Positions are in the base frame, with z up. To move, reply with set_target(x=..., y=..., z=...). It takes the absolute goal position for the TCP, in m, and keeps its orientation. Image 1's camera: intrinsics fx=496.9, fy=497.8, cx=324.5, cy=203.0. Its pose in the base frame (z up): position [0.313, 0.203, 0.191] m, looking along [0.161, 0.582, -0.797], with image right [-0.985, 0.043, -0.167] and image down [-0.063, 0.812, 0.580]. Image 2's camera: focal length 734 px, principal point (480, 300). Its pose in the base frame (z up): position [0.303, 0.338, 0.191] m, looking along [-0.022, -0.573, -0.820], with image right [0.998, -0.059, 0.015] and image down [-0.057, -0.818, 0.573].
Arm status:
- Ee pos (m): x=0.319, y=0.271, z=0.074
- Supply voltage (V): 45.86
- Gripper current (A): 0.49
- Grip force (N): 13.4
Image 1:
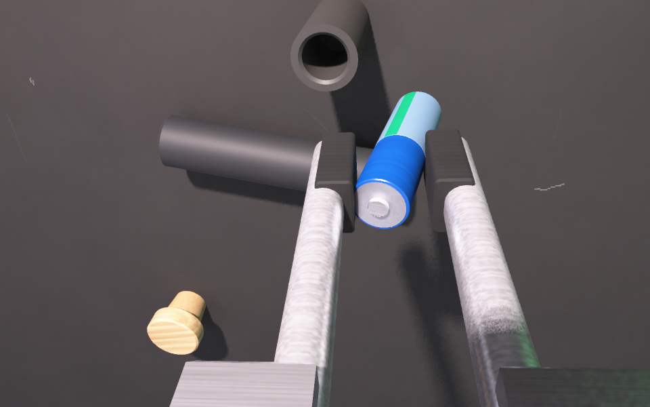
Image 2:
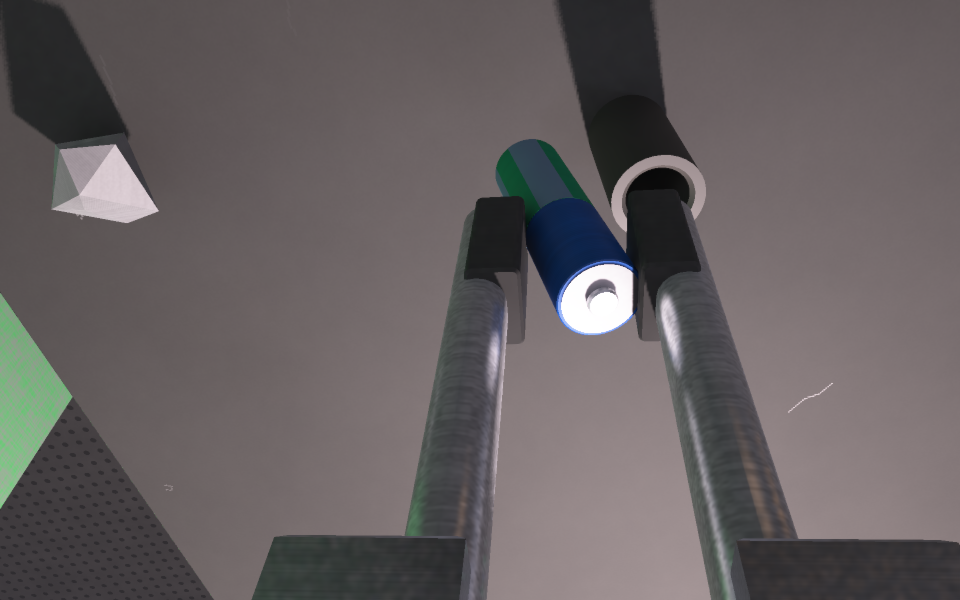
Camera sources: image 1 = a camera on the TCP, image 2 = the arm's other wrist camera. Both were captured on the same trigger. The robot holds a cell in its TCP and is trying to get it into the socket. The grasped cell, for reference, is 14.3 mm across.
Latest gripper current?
0.49 A
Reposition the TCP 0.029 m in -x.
set_target(x=0.290, y=0.271, z=0.074)
